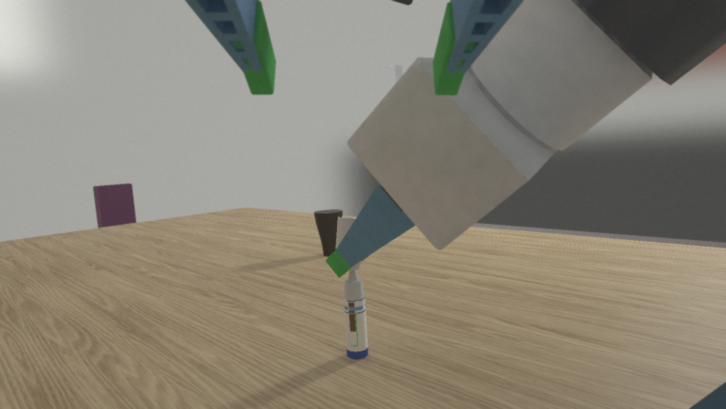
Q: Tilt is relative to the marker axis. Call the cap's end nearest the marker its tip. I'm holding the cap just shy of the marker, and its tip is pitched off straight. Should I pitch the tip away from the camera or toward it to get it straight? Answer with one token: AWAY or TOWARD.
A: AWAY

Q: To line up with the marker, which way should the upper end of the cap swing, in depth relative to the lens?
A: Toward the lens

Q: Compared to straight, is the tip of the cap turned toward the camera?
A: Yes

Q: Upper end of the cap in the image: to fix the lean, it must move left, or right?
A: left

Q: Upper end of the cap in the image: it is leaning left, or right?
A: right

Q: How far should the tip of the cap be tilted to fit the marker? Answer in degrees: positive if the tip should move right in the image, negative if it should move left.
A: +7°

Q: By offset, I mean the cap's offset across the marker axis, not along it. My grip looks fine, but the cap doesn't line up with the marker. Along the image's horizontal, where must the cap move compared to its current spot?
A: To the right of it.

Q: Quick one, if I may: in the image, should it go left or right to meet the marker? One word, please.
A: right

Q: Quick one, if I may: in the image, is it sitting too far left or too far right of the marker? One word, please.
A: left
